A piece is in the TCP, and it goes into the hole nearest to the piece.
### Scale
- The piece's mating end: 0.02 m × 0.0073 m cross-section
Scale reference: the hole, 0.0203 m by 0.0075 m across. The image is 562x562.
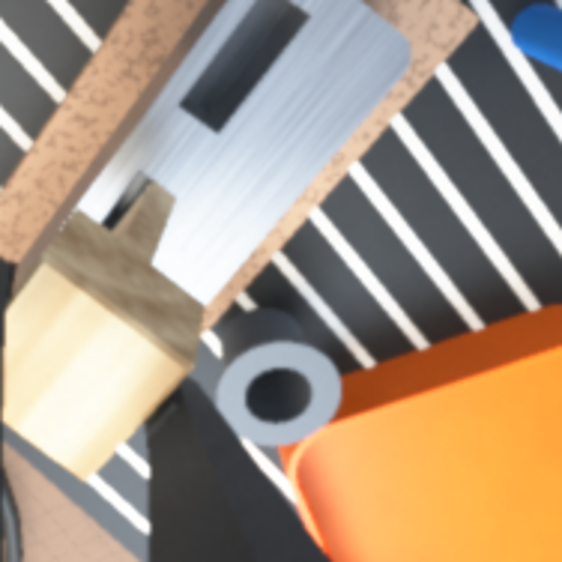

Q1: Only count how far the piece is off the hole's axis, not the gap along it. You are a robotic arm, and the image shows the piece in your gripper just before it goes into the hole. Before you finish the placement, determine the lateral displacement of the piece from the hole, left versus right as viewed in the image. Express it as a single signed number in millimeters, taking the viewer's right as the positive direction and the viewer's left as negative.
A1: +3.0 mm
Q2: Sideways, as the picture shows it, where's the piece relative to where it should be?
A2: Too far right
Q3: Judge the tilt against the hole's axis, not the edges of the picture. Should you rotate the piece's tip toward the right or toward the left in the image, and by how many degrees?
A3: Toward the left, 10°
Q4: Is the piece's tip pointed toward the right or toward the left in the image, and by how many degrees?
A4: Toward the right, 10°
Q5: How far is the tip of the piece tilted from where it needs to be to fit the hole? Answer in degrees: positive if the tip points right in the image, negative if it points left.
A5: +10°
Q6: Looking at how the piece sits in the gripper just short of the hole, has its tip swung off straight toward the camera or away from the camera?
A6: Its tip has swung 6° away from the camera.
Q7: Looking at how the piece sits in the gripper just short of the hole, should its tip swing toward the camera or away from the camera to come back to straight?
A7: Its tip should swing 6° toward the camera.
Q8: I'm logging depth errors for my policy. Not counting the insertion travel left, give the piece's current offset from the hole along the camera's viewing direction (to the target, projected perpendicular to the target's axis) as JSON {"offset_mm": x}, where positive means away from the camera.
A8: {"offset_mm": -2.3}
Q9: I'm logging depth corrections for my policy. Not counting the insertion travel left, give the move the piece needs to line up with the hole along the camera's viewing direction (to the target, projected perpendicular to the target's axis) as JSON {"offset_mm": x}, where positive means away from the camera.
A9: {"offset_mm": 2.3}
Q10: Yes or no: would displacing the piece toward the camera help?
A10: No
